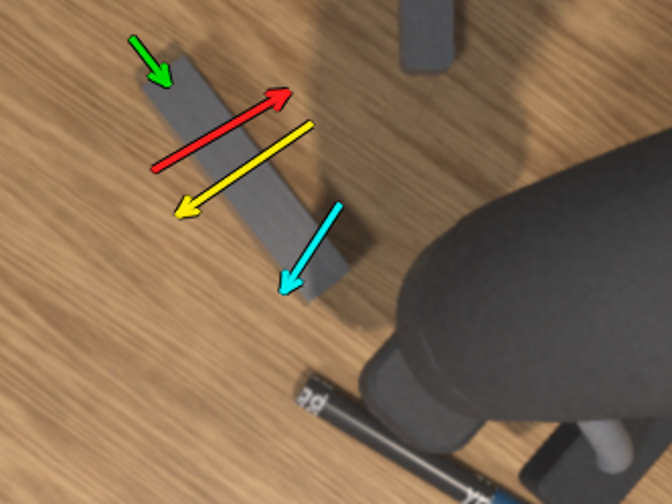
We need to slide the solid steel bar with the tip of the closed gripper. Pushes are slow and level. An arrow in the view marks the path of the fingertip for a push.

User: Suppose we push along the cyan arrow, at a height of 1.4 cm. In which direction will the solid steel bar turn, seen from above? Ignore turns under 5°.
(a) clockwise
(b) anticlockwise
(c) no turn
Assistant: a
